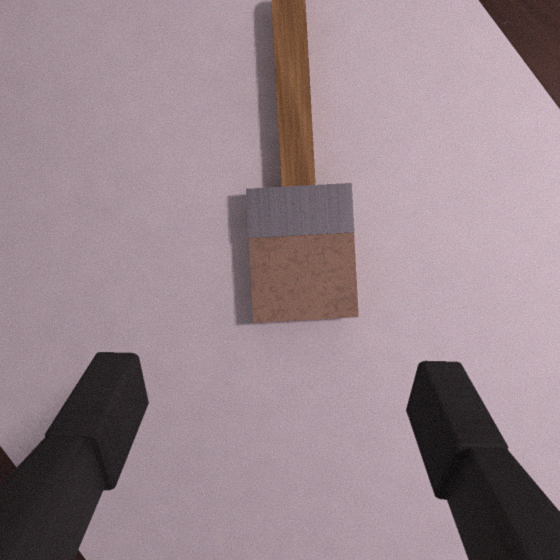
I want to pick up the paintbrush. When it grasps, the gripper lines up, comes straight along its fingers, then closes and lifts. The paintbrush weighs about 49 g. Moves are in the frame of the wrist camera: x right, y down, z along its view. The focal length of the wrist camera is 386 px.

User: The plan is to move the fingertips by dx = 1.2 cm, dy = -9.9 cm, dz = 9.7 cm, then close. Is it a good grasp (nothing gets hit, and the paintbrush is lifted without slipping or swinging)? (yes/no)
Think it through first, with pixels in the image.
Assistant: Open fingertips: (237, 126) and (368, 129)
Their height above the table: 2.7 cm
Way in: clear.
Between the pads: nothing. They close 1.3 cm short of it.
Answer: no

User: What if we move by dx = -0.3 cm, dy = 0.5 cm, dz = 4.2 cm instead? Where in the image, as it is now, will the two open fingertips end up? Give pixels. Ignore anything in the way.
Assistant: (177, 363) and (361, 368)

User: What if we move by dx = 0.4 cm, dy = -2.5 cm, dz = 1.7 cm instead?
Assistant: (178, 276) and (404, 282)
